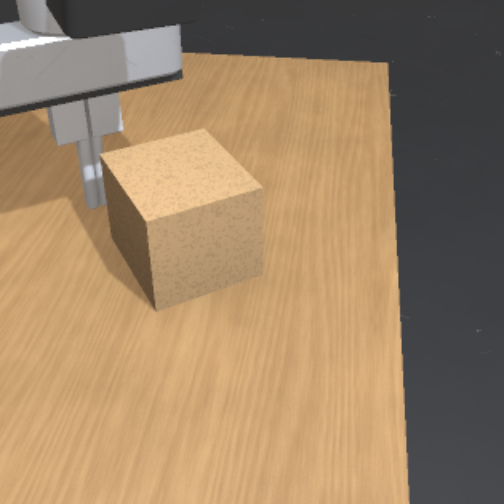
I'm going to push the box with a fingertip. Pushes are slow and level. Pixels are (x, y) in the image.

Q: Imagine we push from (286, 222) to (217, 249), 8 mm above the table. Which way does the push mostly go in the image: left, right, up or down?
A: left

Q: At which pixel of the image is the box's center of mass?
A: (181, 214)

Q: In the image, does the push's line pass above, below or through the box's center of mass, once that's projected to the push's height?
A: Below it

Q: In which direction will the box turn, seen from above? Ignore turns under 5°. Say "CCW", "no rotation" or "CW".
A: CW
